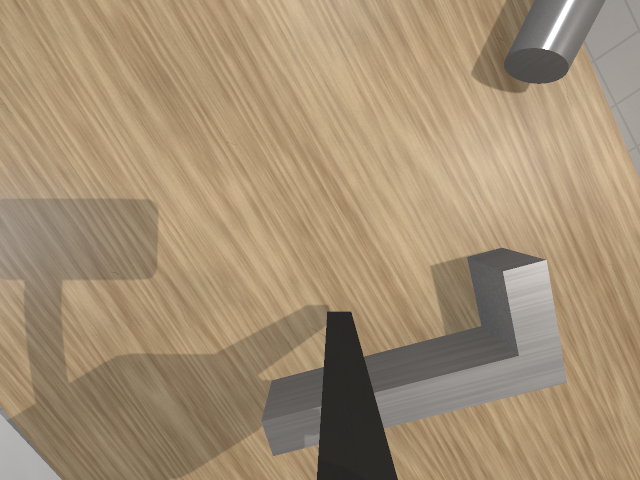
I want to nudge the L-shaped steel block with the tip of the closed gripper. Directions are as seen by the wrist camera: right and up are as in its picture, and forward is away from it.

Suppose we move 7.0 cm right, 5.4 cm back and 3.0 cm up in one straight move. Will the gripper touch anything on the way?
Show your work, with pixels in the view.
Path of the gripper's tip: (338, 318) to (570, 269)
Height above the table: 1.3 cm to 6.2 cm
Nothing is in the way.
Answer: No.

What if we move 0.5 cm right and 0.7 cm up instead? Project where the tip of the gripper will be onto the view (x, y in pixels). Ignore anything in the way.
(349, 304)

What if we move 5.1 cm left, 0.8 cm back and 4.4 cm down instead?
(231, 414)
